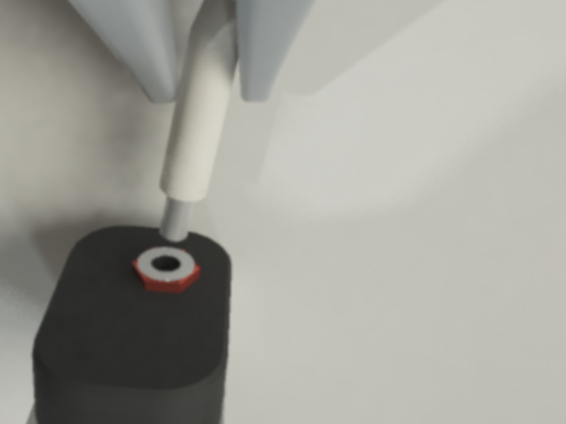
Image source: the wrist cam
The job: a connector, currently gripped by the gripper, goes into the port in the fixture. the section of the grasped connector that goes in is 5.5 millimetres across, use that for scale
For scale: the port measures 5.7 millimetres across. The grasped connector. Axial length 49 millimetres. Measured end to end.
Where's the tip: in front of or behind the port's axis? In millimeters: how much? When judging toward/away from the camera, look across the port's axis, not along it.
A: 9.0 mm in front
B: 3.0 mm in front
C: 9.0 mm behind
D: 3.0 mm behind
C
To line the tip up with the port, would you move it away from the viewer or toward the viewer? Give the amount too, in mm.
toward, 9.0 mm
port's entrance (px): (166, 263)
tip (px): (172, 236)
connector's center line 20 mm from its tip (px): (191, 147)
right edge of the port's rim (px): (181, 264)
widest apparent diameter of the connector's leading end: 19 px
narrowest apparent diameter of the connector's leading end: 10 px
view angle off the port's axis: 55 degrees
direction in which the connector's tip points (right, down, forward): [-0.22, 0.86, 0.45]
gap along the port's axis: 0.4 mm
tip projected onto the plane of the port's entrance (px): (172, 237)
